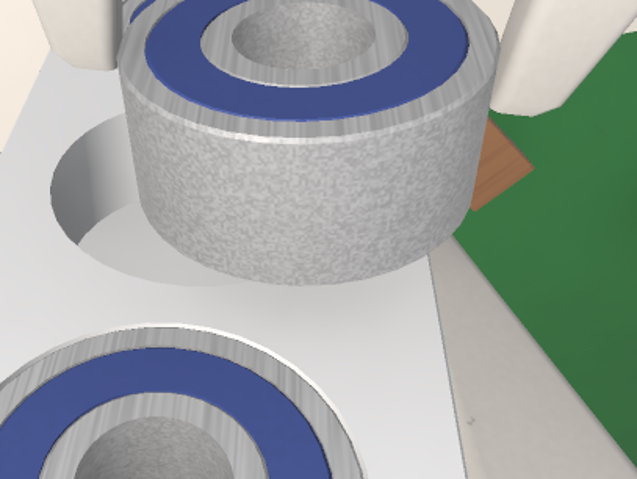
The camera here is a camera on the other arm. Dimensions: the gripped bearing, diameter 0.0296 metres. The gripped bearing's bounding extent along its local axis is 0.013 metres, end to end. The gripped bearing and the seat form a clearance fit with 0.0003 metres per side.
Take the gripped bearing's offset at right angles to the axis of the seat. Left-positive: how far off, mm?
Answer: -9.6 mm
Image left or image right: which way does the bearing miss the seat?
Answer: Image right
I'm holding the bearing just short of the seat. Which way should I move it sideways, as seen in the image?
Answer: Left.
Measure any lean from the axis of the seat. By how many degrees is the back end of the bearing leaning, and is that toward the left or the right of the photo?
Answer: 5°, toward the left.
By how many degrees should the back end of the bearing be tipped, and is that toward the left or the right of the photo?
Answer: 5°, toward the right.
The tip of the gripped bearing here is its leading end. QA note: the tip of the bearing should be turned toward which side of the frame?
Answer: Left
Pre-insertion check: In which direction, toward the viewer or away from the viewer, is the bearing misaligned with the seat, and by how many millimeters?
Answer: Toward the viewer, 5.8 mm
